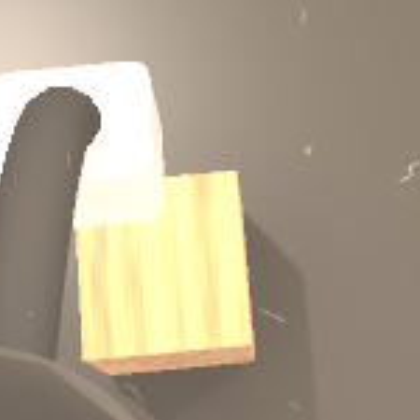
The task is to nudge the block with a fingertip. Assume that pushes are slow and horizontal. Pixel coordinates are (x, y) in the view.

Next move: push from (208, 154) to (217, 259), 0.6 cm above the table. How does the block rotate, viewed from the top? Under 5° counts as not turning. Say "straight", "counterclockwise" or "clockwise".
clockwise
